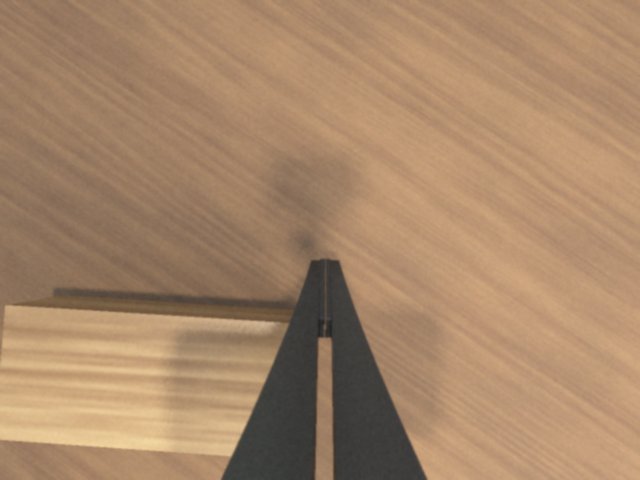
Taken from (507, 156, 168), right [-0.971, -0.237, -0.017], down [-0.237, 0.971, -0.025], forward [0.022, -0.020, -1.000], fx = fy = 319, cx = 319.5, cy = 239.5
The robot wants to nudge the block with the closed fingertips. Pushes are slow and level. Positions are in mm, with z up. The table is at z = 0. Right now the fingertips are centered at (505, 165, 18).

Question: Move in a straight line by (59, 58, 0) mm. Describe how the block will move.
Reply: It slides, and turns clockwise by about 20° (seen from above).

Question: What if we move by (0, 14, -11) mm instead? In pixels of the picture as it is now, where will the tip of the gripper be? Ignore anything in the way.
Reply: (318, 291)

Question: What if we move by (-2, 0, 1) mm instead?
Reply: (330, 268)

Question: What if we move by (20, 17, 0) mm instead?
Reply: (276, 292)
